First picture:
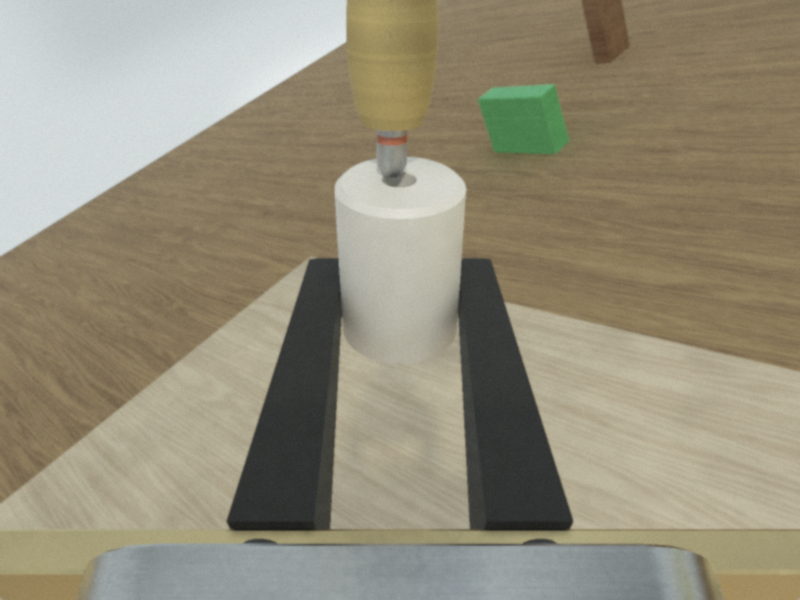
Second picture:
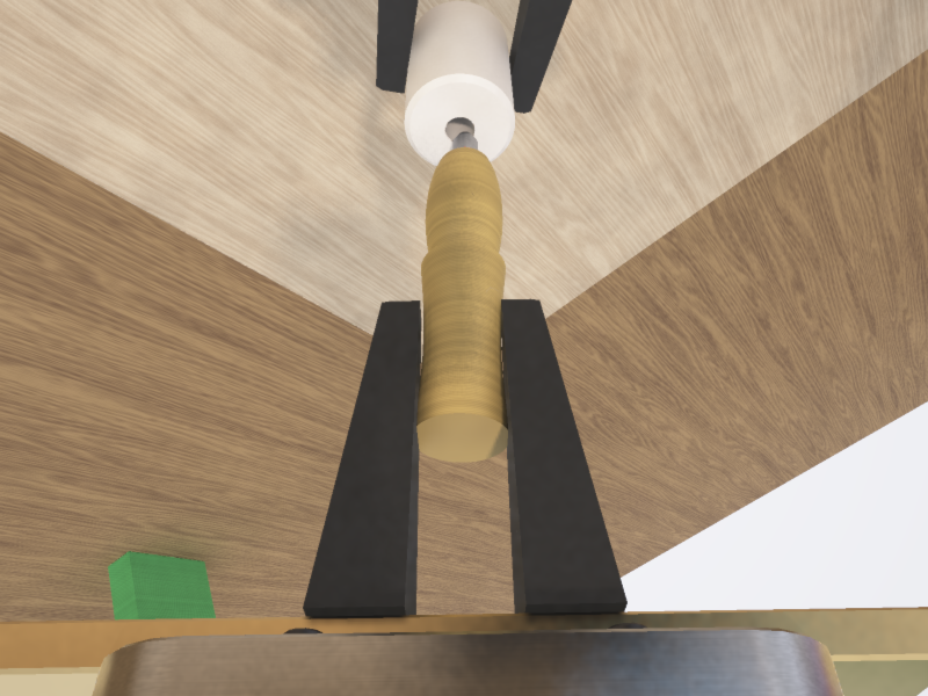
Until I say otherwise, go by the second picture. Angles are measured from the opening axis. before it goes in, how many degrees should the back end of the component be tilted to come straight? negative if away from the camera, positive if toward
+5°
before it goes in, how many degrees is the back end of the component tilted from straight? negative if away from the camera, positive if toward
-5°
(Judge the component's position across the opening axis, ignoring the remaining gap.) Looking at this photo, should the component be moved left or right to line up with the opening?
It should be moved left.
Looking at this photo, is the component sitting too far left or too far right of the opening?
It's sitting too far right.
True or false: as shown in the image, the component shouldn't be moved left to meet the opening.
False
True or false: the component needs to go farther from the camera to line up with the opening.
False
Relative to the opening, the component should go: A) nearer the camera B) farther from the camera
A
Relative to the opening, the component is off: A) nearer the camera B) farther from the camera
B
